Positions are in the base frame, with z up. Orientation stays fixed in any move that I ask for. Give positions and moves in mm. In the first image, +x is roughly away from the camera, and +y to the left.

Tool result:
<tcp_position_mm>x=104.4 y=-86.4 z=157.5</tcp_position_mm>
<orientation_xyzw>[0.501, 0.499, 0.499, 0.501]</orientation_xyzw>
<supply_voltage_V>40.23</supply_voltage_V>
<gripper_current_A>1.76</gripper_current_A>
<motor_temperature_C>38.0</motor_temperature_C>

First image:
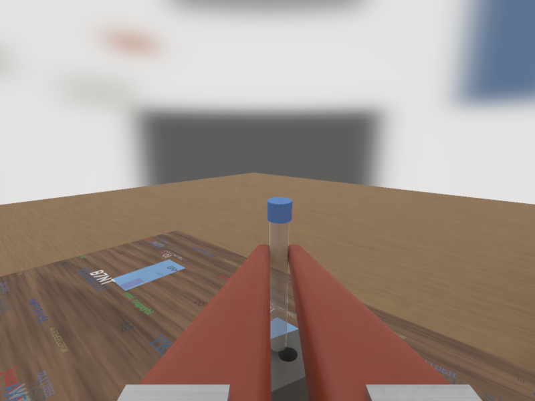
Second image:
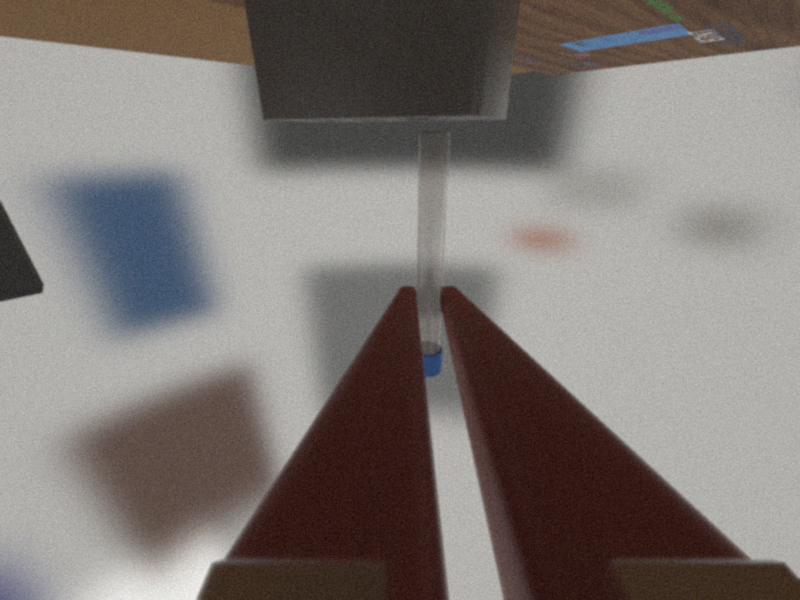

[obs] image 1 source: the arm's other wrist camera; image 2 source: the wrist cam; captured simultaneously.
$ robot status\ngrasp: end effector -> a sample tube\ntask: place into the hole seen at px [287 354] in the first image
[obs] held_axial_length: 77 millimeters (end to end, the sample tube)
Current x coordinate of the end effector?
104.4 mm
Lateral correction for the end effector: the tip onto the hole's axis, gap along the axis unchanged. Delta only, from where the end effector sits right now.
x=-2.5 y=-4.9 z=0.0
